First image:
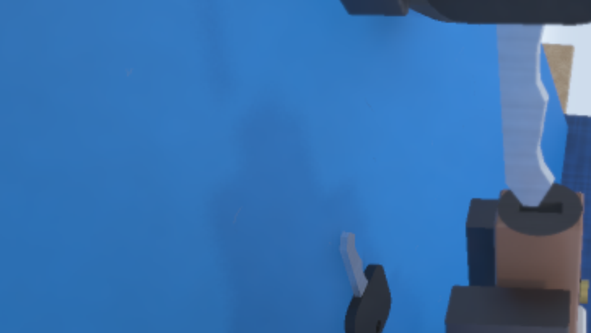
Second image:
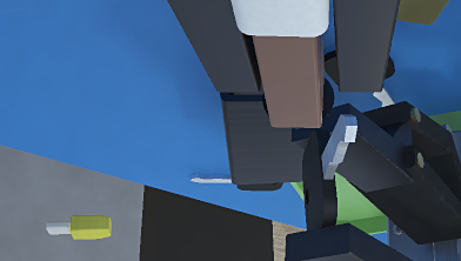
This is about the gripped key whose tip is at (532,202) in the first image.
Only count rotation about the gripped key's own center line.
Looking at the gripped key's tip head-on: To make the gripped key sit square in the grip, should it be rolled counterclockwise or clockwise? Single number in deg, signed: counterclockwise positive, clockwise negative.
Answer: -7

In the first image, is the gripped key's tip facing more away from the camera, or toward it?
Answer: away

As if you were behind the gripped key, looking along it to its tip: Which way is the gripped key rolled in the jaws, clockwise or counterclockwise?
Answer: clockwise
